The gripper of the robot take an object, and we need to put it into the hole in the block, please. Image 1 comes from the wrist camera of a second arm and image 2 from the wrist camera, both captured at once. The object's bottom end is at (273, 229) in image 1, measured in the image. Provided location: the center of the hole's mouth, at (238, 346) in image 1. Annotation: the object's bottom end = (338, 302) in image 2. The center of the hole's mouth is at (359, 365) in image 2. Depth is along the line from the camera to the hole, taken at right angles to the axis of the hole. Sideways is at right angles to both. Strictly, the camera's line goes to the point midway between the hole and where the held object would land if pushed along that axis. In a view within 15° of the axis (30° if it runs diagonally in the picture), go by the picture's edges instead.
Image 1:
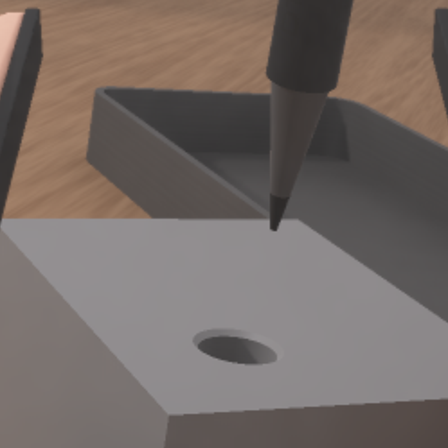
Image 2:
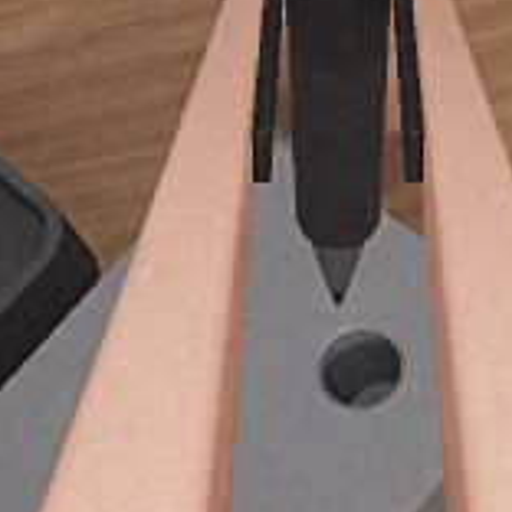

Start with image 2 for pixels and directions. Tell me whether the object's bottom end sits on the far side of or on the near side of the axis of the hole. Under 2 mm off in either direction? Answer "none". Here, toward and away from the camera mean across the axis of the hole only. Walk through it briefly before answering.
Image 2: bottom at (338, 302), hole at (359, 365)
Image 1: bottom at (273, 229), hole at (238, 346)
Let g be the gap along the axis, d the offset away from image 2's camera, and s the offset to the right in image 2
s ≈ 1.1 mm
In image 2 it looks 9.0 mm out along the axis: 0.35 g + 0.94 d - 0.01 s = 9.0
In image 1 it looks 17.4 mm out along the axis: 0.93 g + 0.01 d - 0.36 s = 17.4
Solving: g = 19.1 mm, d = 2.5 mm
Answer: Far side

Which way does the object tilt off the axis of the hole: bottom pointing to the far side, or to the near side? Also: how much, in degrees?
1° to the near side

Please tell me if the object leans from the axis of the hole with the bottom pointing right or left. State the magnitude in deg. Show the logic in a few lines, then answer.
Bottom at (338, 302)
50 mm back along its center line: (338, 90)
If it were straight, that would be at (259, 129)
The difference has a component of 88.4 px right
At about 9.57 px/mm, that's 88.4 / 9.57 = 9.2 mm
Its tail end leans asin(9.2 / 50) = 11° that way, so its bottom points left
Answer: 11° left

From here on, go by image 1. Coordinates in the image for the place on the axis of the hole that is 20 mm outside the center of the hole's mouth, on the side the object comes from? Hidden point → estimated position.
(257, 218)

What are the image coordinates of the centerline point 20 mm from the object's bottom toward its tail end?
(296, 105)

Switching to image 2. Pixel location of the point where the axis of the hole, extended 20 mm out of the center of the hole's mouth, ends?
(336, 318)

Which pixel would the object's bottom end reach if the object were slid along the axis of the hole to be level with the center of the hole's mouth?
(359, 348)

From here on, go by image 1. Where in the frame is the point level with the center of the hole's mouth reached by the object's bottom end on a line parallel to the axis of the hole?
(254, 351)

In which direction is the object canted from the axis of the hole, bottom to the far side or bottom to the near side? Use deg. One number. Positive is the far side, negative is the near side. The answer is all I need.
11

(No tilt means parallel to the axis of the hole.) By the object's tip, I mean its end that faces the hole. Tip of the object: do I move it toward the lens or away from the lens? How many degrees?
Toward the lens, 11°
